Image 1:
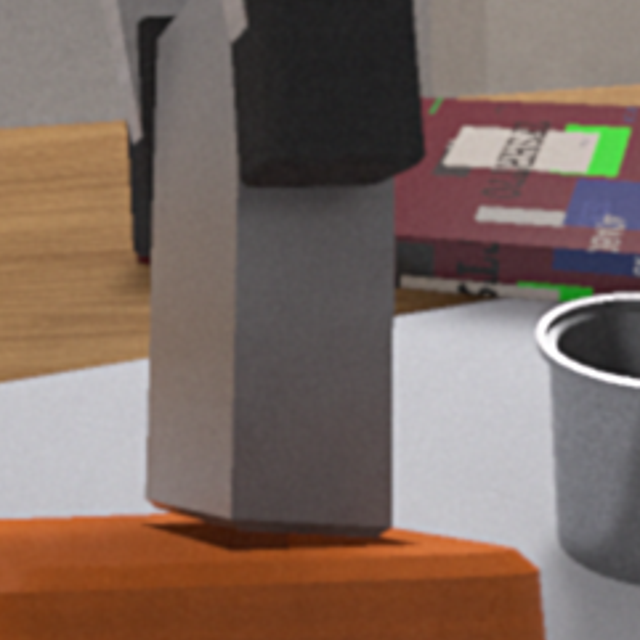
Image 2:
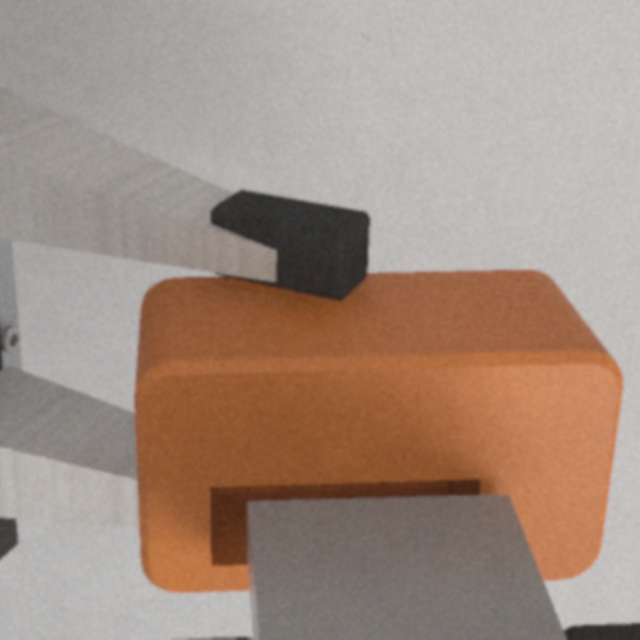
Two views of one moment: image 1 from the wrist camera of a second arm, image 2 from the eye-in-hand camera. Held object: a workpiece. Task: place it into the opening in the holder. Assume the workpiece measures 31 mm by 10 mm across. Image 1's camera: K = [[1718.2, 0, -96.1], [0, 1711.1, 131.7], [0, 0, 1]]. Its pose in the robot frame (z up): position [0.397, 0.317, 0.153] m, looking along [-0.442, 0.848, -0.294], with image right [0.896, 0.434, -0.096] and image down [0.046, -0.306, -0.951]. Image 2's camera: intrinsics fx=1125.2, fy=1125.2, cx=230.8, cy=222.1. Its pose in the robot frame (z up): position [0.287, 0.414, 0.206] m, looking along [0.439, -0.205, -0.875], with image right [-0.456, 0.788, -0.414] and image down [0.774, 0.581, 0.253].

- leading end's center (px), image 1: [253, 521]
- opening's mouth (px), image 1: [262, 532]
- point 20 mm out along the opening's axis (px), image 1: [243, 240]
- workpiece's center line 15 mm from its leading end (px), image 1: [256, 307]
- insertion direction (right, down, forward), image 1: [0.03, 0.98, -0.17]
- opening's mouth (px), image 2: [344, 523]
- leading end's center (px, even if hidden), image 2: [375, 526]
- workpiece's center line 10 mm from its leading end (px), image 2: [389, 587]
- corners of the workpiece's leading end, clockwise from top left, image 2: [253, 502], [501, 495], [493, 550], [253, 557]
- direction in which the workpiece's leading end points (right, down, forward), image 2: [-0.04, -0.44, 0.90]
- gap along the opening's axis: 0.6 mm
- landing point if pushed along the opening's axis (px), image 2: [375, 523]
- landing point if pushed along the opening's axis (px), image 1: [253, 529]
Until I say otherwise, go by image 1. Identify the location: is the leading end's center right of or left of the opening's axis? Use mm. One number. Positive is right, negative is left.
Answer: -0.6
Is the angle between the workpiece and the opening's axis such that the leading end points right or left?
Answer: left
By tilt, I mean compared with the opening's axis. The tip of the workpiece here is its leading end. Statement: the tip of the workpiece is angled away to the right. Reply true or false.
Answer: false
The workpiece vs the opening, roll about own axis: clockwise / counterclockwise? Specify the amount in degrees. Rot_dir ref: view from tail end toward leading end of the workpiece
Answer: 0°
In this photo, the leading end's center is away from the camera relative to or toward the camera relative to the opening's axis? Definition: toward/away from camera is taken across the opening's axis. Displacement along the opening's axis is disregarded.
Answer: away
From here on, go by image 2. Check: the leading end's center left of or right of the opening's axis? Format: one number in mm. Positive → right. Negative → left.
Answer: +3.6
